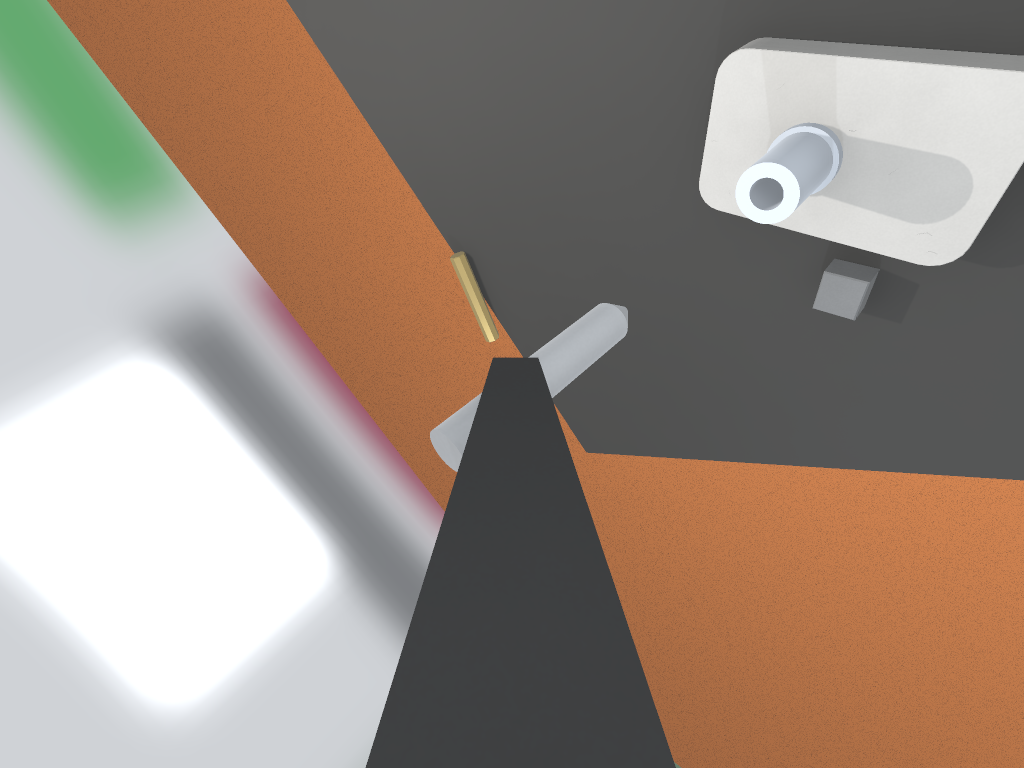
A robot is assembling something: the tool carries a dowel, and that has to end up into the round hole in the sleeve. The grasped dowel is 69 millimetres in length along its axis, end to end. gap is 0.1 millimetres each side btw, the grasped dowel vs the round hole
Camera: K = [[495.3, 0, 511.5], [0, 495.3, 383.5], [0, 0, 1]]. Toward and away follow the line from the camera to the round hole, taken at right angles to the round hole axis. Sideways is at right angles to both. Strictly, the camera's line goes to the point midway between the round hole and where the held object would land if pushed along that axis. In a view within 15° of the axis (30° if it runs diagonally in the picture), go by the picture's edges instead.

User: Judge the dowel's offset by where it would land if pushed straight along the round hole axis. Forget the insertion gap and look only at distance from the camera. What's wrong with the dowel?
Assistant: Too far from the camera.

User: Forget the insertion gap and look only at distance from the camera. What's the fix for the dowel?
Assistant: Move it toward the camera.

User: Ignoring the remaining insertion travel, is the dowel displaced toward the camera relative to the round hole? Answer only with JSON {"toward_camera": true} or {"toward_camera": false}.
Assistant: {"toward_camera": false}

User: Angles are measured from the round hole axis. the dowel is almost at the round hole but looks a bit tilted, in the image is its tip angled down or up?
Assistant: its tip is angled down.

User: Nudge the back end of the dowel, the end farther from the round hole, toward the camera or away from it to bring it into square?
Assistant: Away from it

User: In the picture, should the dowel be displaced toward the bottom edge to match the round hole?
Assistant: Yes

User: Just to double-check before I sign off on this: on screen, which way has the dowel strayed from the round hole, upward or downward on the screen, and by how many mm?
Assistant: Upward, 3.3 mm

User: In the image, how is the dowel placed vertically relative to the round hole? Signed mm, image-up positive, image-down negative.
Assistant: +3.3 mm
